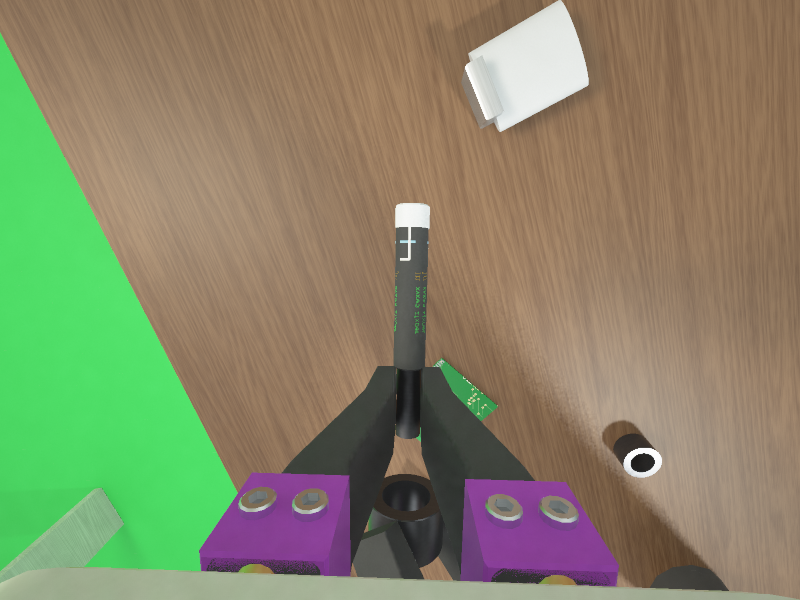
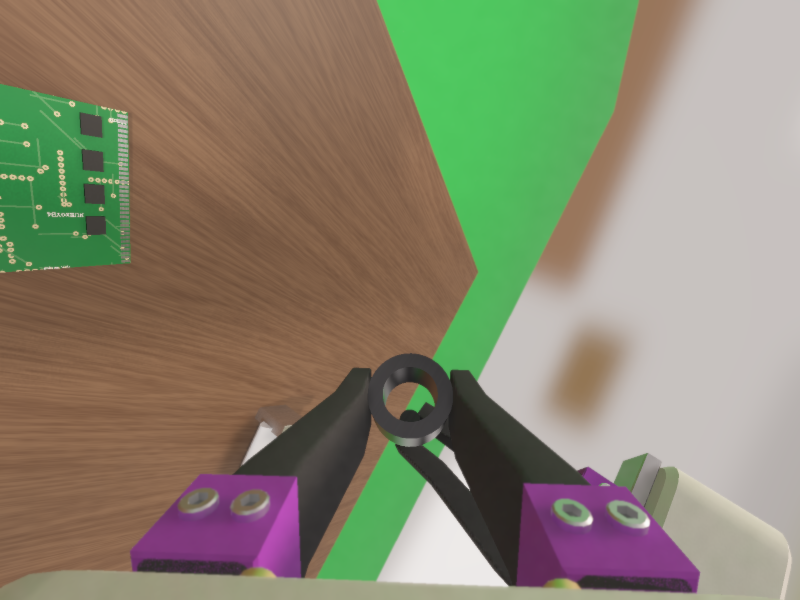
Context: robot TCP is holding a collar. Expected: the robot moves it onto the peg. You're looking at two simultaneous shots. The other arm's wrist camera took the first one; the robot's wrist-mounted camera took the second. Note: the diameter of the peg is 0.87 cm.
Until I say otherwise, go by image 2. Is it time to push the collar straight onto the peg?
Yes. It's lined up and straight, so guide it straight on.
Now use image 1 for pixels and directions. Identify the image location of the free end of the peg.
(407, 433)
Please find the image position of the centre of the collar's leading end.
(406, 494)
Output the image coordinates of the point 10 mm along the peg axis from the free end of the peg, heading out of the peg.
(407, 459)
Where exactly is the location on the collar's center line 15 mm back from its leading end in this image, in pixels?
(405, 532)
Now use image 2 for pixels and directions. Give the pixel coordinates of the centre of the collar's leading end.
(410, 406)
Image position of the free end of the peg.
(409, 419)
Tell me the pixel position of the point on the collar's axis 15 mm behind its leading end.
(410, 395)
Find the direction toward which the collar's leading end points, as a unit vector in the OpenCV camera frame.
[0.02, 0.49, 0.87]
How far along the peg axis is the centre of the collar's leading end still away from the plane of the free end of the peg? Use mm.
24 mm
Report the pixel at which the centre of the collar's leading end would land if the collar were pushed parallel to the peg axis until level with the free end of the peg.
(409, 419)
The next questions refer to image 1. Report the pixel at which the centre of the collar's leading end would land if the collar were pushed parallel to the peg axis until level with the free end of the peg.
(407, 433)
